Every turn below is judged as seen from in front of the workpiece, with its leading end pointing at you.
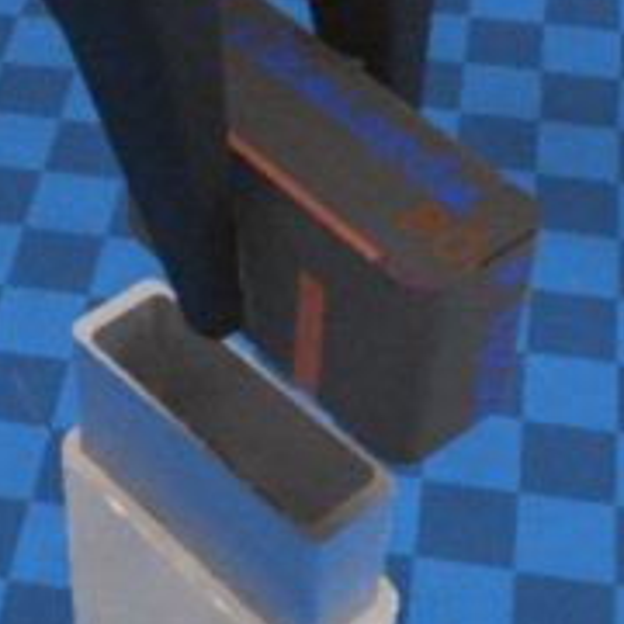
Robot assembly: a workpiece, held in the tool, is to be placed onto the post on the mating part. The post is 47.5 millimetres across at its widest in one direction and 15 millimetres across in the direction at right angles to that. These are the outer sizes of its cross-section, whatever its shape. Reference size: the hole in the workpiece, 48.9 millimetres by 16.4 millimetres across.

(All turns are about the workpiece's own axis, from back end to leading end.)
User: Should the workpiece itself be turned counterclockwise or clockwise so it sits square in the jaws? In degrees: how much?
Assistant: Clockwise, 2.6°
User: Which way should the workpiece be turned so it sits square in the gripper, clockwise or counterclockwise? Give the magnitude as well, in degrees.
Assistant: Clockwise, 2.6°
